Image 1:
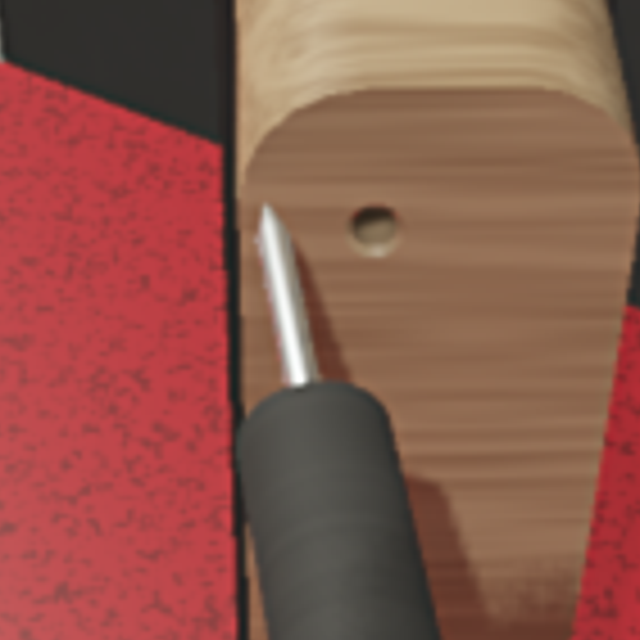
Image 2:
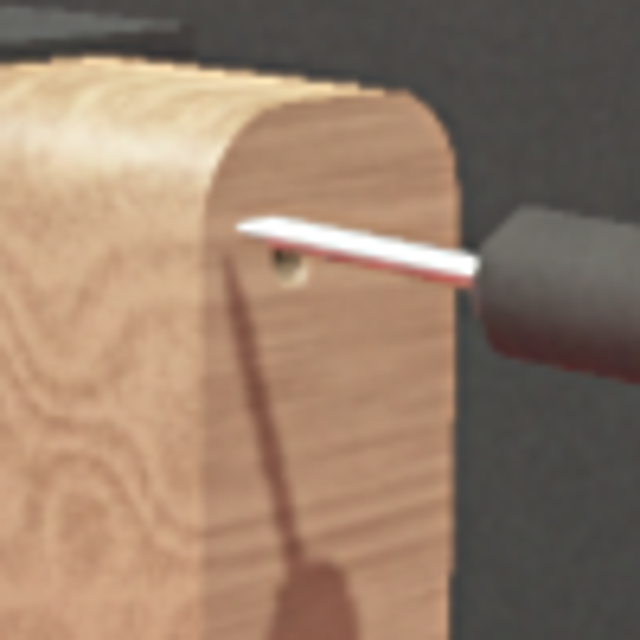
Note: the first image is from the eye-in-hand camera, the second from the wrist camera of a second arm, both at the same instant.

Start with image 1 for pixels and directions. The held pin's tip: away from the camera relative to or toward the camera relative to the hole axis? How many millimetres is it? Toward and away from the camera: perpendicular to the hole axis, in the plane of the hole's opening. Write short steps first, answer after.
Image 1: tip at (267, 206), hole at (374, 231)
Image 2: tip at (238, 225), hole at (292, 258)
Let g be the gap along the axis, d the offset away from image 1's camera, and s the offset to the right in image 1
s ≈ -7.6 mm
In image 1 it looks -2.4 mm out along the axis: 0.58 g + 0.82 d + 0.03 s = -2.4
In image 2 it looks -1.7 mm across the axis (down is positive): 0.96 d - 0.26 s = -1.7
Solving: g = 1.7 mm, d = -3.8 mm
=> 3.8 mm toward
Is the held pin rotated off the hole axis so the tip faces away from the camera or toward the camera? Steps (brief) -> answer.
Tip at (267, 206)
30 mm back along its center line: (328, 510)
If it were straight, that would be at (273, 492)
The difference has a component of 23.8 px away from the camera
At about 11.96 px/mm, that's 23.8 / 11.96 = 2.0 mm
Its tail end leans asin(2.0 / 30) = 4° that way, so its tip points toward the camera
=> Toward
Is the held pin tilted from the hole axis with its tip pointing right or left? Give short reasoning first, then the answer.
Tip at (267, 206)
30 mm back along its center line: (328, 510)
If it were straight, that would be at (273, 492)
The difference has a component of 53.1 px right
At about 15.96 px/mm, that's 53.1 / 15.96 = 3.3 mm
Its tail end leans asin(3.3 / 30) = 6° that way, so its tip points left
=> Left
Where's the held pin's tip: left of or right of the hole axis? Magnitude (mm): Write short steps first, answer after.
Tip at (267, 206), hole at (374, 231)
Gap along the axis ≈ 1.8 mm
Pushed straight in, it lands at (266, 191)
Its miss has a component of 105.7 px left
Scale that way ≈ 13.83 px/mm
Offset = 105.7 / 13.83 = 7.6 mm
=> 7.6 mm left
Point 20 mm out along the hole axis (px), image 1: (388, 409)
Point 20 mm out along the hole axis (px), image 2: (505, 292)
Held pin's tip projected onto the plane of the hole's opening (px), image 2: (220, 223)
